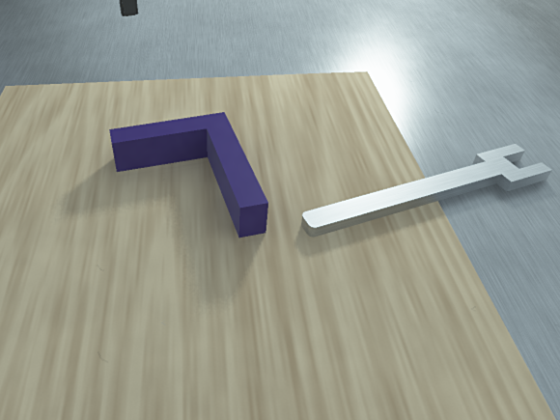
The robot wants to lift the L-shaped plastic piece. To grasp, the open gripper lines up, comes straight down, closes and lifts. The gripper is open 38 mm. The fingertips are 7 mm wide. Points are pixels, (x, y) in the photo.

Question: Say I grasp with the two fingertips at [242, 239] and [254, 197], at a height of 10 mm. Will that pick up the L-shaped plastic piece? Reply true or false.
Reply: false
